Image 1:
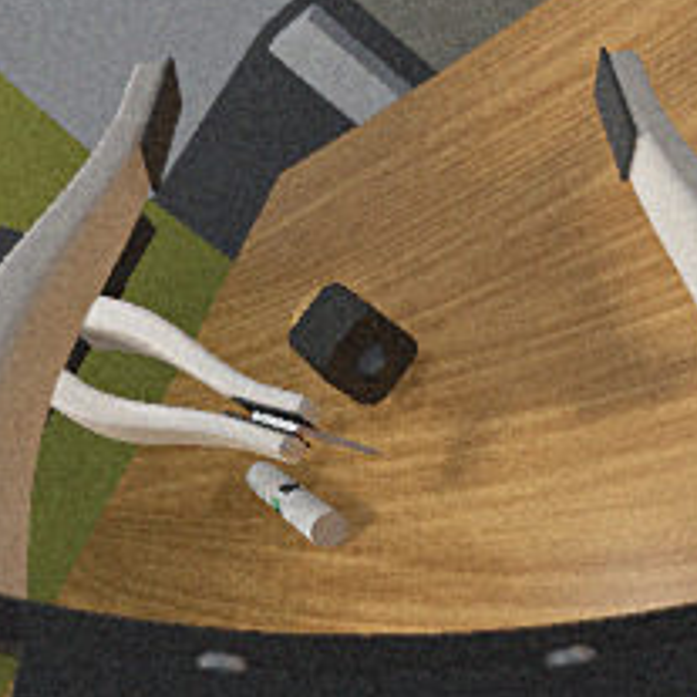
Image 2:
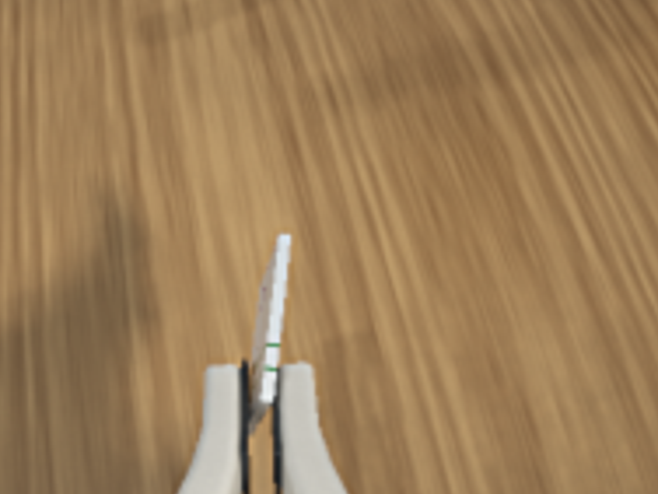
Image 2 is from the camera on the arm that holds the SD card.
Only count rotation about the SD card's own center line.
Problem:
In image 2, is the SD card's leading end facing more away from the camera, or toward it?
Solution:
Away
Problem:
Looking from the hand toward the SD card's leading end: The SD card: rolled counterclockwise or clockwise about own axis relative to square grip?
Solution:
Clockwise
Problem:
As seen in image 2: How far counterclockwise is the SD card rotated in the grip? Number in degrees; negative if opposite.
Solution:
-9
